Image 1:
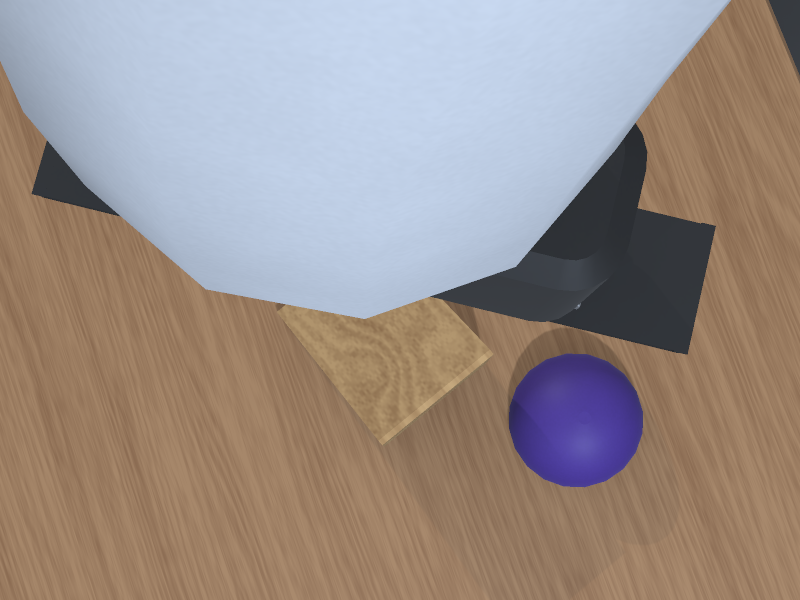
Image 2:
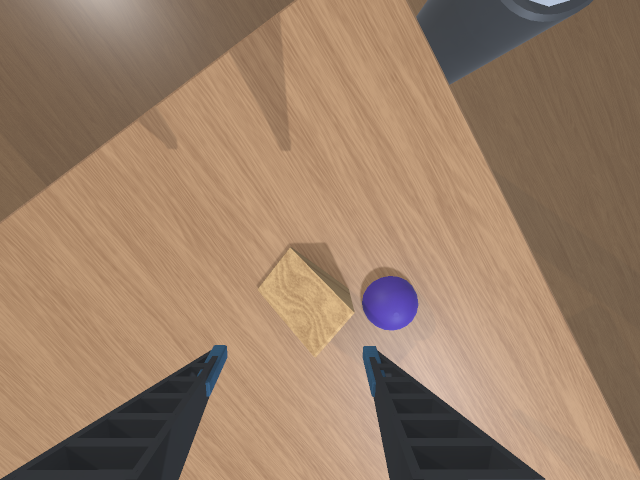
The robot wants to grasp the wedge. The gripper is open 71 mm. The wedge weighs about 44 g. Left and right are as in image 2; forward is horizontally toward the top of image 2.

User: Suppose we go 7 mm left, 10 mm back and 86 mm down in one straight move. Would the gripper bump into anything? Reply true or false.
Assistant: true
